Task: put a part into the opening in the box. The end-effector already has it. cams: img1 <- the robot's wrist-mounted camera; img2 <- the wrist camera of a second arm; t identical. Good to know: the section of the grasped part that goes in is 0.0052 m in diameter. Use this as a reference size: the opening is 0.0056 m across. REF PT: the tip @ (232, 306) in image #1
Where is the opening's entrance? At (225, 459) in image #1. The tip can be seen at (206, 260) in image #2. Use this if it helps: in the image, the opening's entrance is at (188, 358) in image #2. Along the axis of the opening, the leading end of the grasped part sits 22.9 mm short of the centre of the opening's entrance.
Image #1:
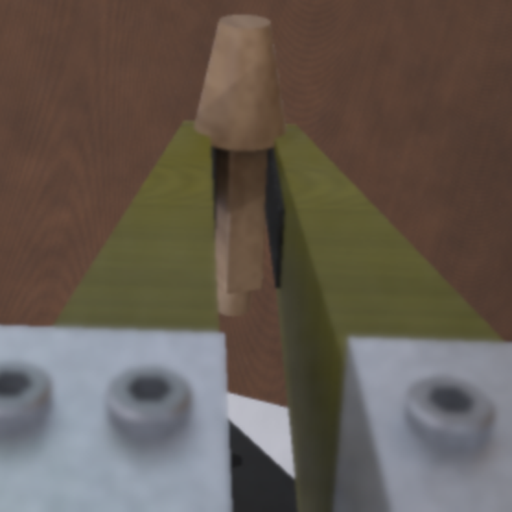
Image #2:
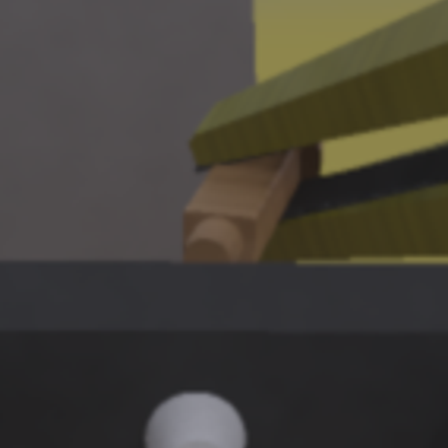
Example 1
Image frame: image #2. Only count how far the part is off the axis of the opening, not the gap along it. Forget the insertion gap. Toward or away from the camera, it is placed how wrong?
Too much toward the camera
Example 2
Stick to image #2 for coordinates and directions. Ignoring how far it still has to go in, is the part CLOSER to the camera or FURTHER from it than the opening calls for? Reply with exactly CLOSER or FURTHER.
CLOSER
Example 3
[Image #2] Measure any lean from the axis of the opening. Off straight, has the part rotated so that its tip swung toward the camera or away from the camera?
Away from the camera
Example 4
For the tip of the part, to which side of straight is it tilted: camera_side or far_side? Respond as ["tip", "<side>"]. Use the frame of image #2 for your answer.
["tip", "far_side"]
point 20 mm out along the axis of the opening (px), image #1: (231, 322)
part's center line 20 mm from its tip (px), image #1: (238, 179)
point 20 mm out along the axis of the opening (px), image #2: (182, 279)
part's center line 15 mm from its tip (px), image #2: (242, 199)
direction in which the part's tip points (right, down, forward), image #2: [-0.29, 0.44, -0.85]
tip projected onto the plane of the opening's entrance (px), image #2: (217, 348)
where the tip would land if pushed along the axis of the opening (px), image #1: (225, 467)
